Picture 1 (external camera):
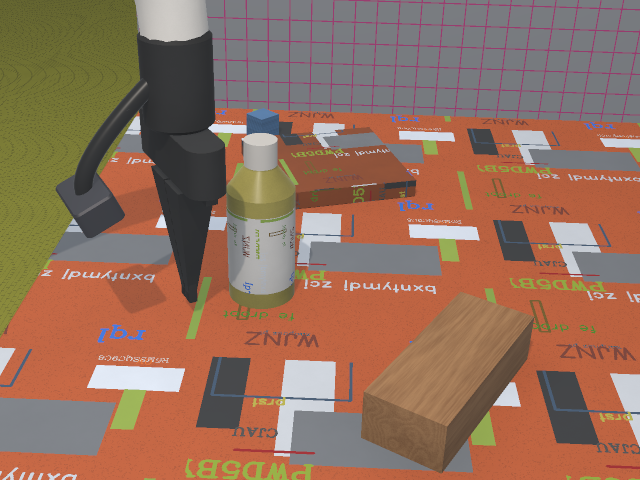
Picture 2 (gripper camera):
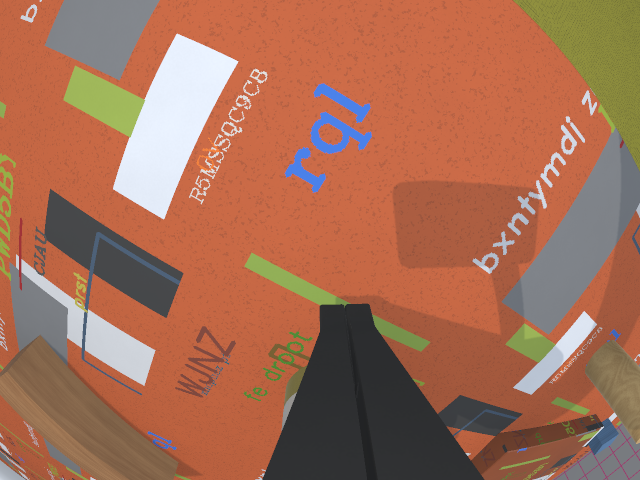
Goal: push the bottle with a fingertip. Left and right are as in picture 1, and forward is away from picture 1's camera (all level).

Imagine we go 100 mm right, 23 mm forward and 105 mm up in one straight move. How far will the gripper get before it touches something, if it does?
About 46 mm
